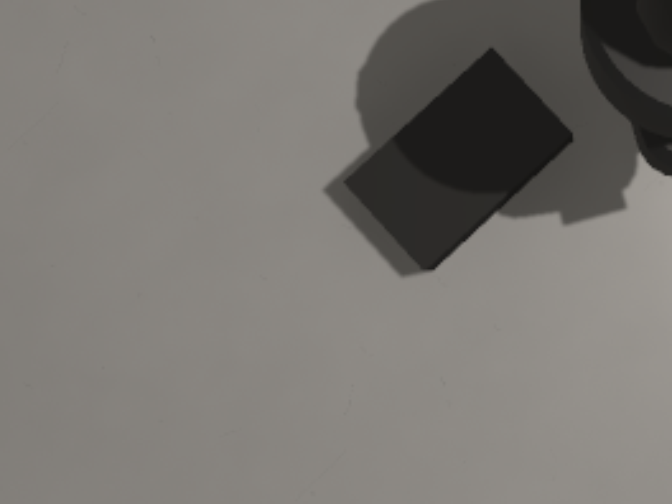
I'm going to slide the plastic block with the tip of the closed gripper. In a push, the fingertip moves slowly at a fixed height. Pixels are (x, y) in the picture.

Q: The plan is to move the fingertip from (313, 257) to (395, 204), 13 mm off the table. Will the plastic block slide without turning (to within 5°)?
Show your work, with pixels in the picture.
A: In the picture, it goes mostly right.
The center of mass is at (461, 160).
The push's line passes through the center of mass.
Pushing right, through the center of mass, slides it with almost no turn.
Answer: Yes
